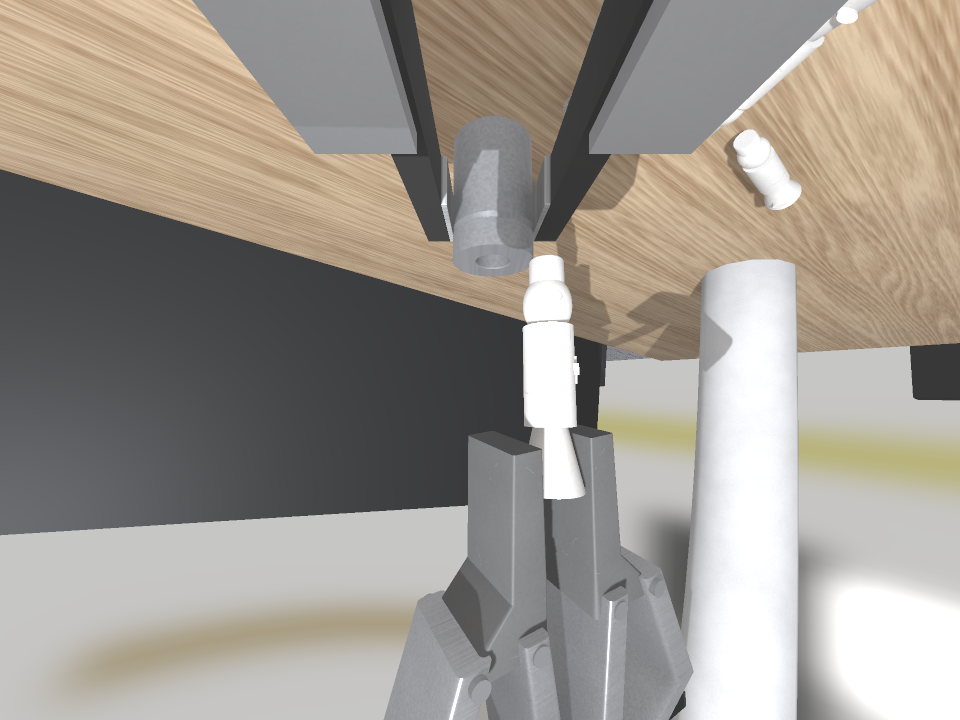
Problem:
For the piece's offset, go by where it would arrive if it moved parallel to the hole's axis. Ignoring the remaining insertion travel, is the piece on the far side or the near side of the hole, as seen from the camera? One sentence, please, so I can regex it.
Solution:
It is on the near side.
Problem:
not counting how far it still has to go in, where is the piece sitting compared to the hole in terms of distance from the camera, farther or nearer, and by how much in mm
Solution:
nearer, 5.1 mm
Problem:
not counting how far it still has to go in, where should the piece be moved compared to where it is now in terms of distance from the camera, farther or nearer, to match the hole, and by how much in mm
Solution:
farther, 5.1 mm
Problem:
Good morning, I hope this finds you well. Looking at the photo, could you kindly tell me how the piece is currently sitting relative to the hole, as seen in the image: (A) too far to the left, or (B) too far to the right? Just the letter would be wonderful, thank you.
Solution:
B
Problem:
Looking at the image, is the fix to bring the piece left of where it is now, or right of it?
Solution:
The fix is to bring it left.
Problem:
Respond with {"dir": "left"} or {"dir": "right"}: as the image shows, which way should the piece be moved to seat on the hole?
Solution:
{"dir": "left"}
